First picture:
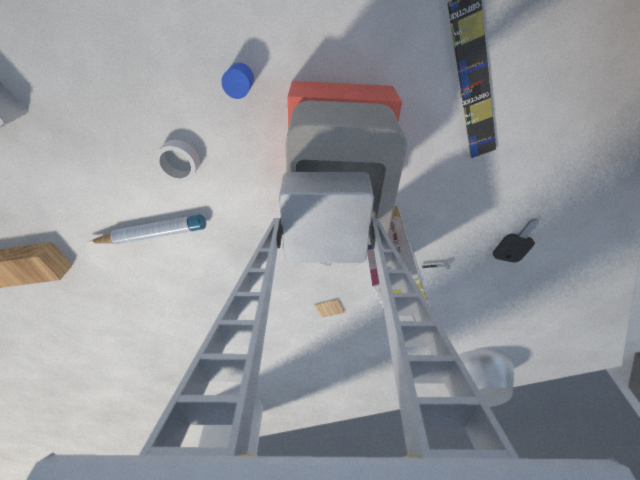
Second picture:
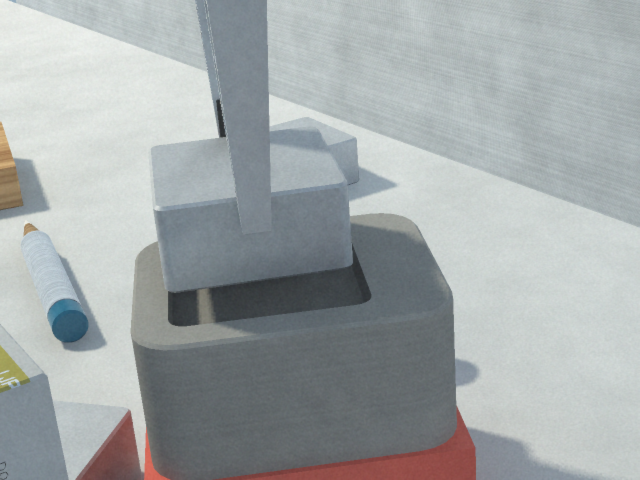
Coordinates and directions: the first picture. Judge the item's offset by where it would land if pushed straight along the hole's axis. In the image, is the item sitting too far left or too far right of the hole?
Left
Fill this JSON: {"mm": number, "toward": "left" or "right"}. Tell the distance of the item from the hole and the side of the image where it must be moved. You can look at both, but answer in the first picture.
{"mm": 7, "toward": "right"}
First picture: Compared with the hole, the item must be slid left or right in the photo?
Right
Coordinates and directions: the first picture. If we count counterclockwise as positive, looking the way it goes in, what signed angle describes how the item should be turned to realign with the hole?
-2°
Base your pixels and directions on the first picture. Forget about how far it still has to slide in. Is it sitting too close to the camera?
No
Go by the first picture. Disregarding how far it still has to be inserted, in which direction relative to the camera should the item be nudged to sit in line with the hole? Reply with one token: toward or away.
toward
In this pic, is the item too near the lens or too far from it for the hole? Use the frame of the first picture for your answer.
Too far
